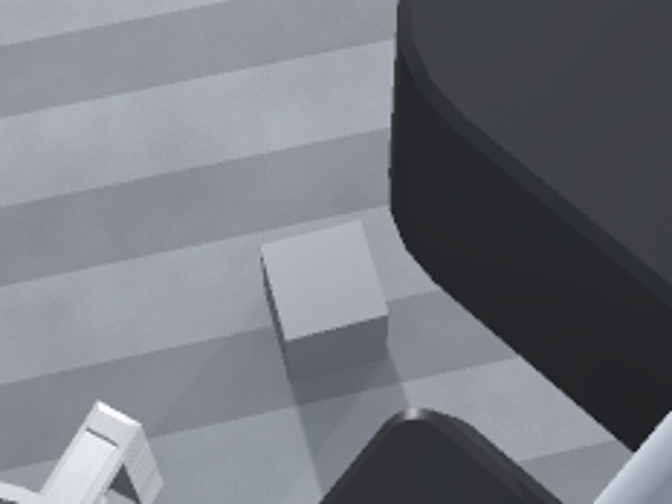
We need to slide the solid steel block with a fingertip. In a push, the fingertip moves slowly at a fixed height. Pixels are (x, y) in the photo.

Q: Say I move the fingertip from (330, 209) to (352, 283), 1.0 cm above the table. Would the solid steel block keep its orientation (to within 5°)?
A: No
